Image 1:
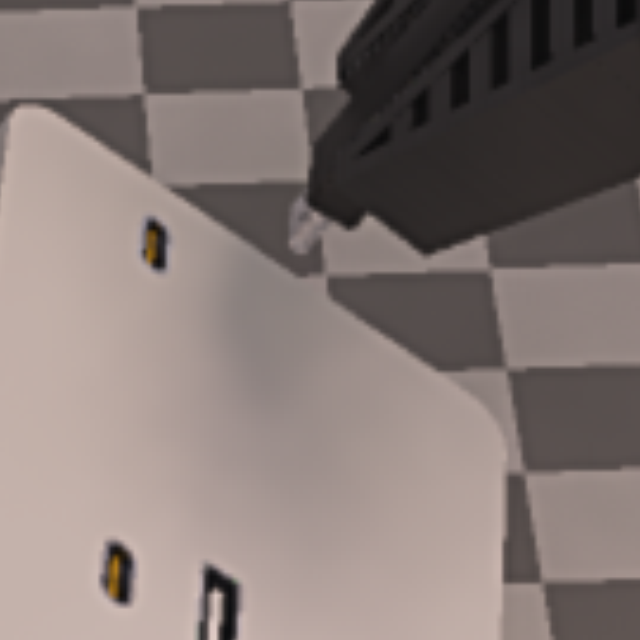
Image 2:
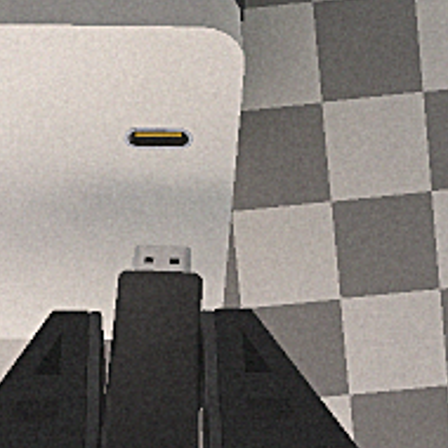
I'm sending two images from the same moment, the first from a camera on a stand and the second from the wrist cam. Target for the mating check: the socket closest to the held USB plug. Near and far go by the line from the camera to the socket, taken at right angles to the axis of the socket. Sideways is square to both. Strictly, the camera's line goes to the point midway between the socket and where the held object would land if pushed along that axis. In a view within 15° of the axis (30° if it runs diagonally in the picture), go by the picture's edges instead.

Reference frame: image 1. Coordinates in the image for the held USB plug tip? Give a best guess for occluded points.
(297, 231)
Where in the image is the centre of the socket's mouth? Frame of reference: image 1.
(155, 244)
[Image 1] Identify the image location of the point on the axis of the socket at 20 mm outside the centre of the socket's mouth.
(265, 130)
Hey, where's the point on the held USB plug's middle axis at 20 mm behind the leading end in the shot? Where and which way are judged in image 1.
(396, 111)
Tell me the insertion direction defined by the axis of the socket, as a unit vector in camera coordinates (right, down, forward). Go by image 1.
[-0.59, 0.50, 0.63]
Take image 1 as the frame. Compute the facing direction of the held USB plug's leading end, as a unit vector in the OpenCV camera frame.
[-0.51, 0.51, 0.69]
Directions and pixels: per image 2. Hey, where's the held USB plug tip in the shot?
(163, 250)
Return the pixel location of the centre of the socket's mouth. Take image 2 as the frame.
(158, 138)
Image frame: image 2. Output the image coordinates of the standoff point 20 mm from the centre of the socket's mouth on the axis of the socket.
(156, 247)
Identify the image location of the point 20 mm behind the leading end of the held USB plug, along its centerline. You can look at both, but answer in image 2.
(155, 362)
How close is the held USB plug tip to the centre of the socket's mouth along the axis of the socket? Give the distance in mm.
11.3 mm
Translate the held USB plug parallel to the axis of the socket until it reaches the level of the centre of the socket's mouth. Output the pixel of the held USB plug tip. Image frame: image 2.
(163, 191)
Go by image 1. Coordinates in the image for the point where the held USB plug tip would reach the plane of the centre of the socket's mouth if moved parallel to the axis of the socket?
(235, 293)
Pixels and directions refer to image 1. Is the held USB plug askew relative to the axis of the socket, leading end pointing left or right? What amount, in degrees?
4.3° right
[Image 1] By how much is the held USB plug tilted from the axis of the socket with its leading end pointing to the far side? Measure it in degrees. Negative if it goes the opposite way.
4.3
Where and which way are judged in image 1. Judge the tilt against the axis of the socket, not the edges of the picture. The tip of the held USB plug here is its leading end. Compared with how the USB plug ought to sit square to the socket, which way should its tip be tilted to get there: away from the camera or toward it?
Toward it
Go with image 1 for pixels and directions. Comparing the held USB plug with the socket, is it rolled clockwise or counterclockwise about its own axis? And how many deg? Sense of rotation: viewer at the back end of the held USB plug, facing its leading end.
0.6° counterclockwise
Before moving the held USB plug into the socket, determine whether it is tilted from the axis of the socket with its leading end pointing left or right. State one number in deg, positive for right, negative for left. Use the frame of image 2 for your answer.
2.4
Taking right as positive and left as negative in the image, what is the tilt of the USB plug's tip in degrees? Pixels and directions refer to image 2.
2.4°
